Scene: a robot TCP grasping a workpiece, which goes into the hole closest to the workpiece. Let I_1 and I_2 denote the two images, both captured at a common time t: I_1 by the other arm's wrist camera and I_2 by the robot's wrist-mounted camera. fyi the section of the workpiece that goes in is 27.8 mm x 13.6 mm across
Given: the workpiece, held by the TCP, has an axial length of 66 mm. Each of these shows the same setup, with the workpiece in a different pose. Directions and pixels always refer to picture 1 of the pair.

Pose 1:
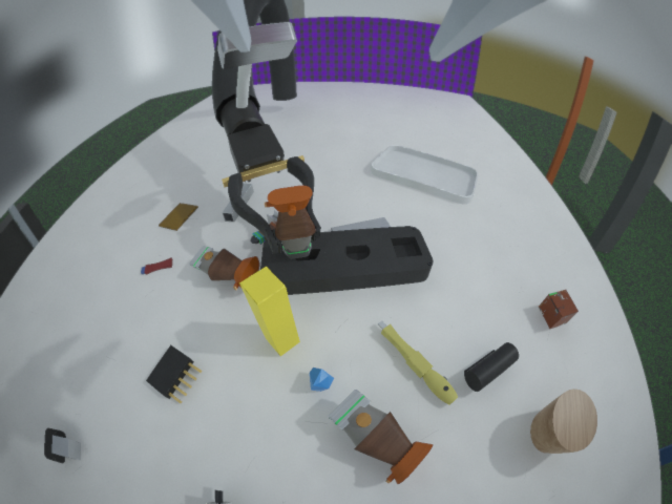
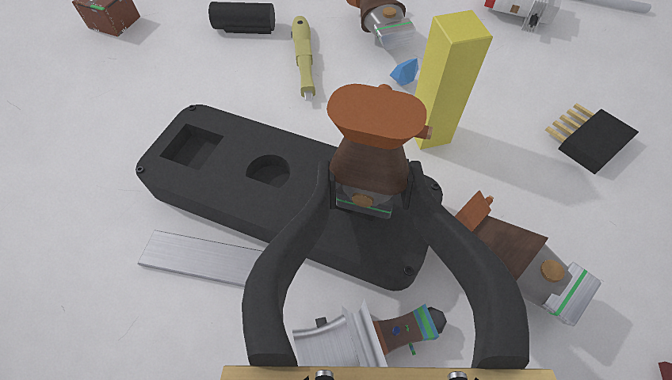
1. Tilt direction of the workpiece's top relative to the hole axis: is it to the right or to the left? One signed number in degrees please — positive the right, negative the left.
0
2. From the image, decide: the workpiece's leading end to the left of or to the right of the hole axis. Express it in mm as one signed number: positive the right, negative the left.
-7.0
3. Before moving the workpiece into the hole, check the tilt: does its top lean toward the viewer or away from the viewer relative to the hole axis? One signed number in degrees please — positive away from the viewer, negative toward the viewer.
0
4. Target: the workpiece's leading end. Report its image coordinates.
(298, 253)

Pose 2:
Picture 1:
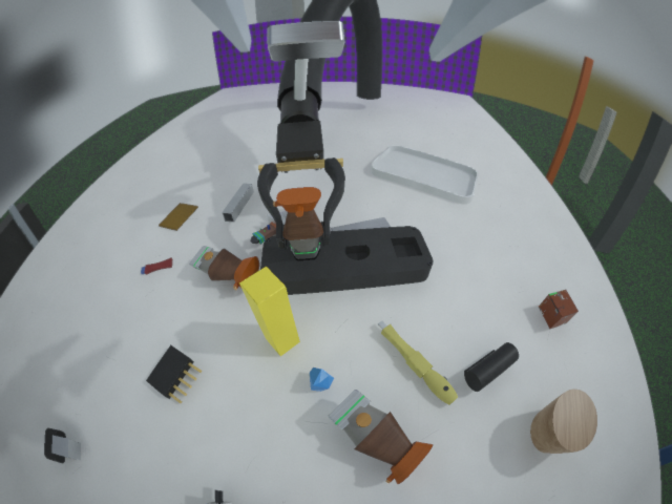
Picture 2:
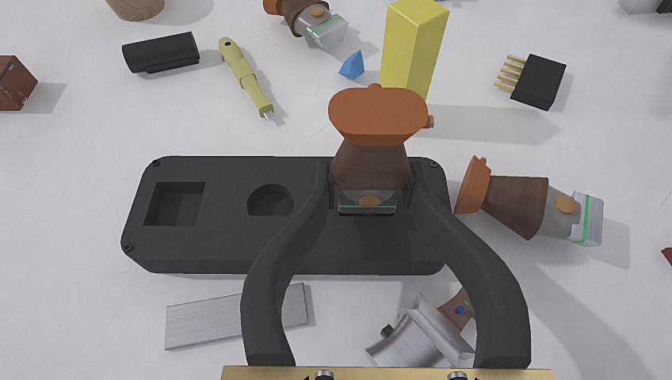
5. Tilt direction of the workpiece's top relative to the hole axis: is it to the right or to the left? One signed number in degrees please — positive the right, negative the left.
0
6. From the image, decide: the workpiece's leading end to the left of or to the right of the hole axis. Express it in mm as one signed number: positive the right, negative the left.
0.0
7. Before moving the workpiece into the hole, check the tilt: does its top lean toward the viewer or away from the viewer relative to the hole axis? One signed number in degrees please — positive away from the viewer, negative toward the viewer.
0
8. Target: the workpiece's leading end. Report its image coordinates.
(305, 253)

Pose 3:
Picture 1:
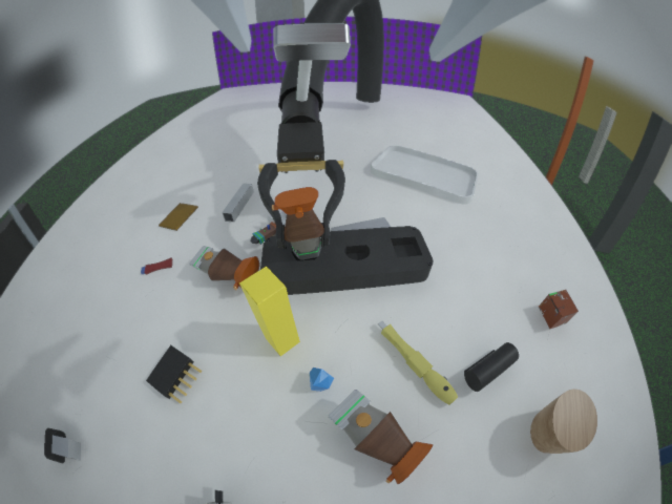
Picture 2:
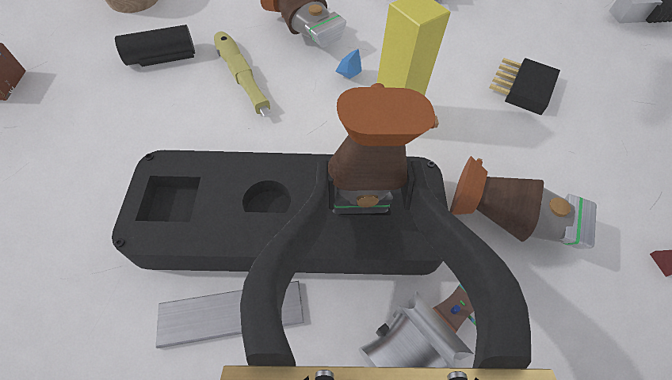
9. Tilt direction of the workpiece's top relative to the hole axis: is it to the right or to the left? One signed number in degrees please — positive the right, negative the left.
-4
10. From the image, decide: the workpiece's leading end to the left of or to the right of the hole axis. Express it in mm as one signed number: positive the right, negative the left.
2.4
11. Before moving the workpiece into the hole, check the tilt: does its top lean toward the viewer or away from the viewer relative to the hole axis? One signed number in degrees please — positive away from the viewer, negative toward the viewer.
0
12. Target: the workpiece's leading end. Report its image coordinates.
(308, 253)

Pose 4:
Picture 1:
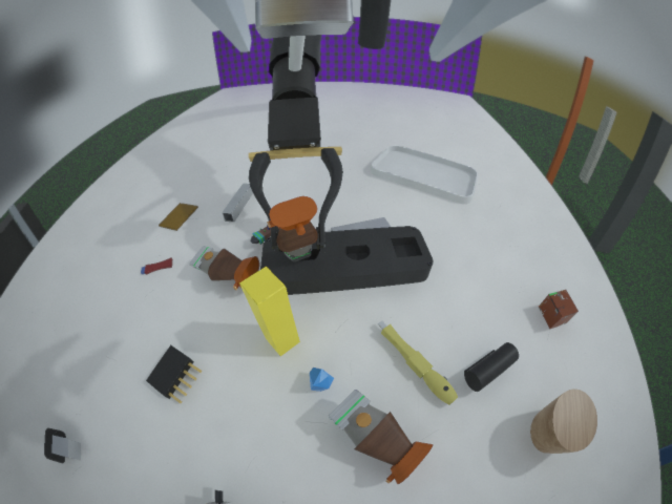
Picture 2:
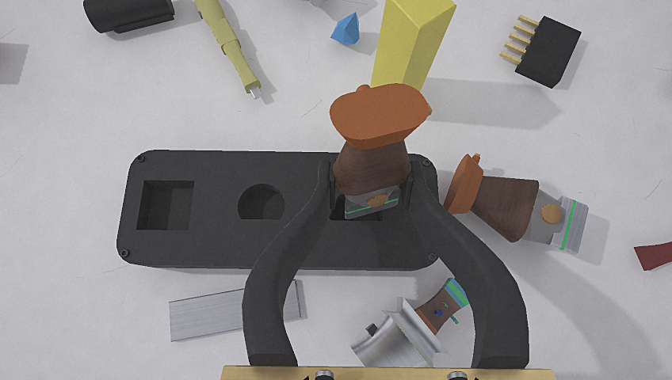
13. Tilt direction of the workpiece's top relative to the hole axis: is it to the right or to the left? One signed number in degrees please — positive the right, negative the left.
0
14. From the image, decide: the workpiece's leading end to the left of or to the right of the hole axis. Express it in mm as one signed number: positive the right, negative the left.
-5.5
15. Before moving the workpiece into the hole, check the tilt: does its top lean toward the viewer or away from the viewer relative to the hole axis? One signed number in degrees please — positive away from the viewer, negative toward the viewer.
-16
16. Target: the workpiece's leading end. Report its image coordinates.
(300, 253)

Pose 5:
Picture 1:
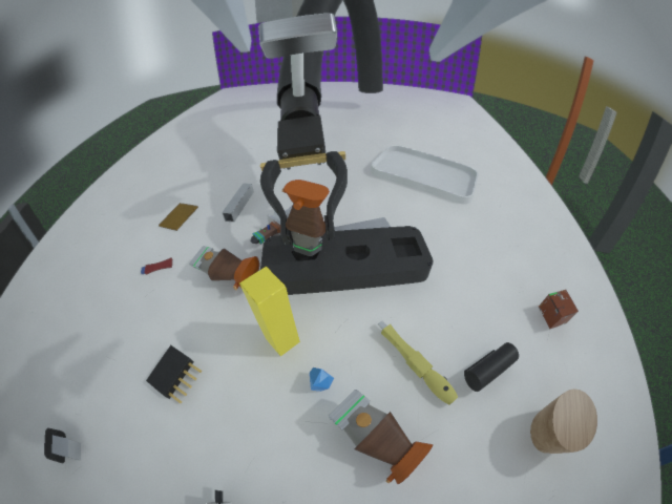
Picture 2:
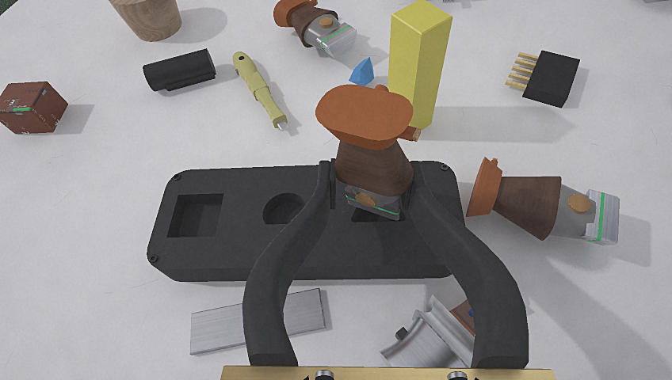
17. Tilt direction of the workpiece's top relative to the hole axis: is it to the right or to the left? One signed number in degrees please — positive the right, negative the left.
6
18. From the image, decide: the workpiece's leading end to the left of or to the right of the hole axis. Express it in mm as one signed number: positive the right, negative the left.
0.1
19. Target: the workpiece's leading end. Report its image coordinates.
(305, 249)

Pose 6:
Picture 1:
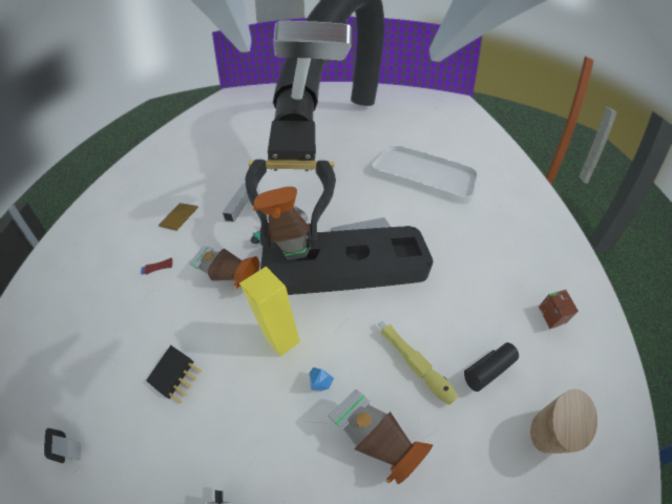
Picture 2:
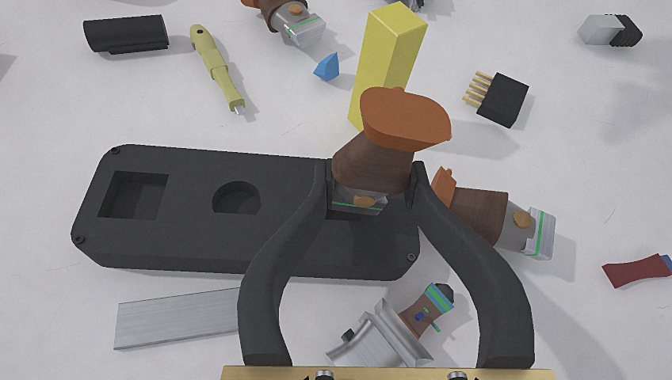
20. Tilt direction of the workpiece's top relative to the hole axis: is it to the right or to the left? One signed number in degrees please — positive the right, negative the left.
-9
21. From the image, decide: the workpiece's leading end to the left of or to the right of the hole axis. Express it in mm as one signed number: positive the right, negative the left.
-8.1
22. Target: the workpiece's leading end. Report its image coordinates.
(297, 253)
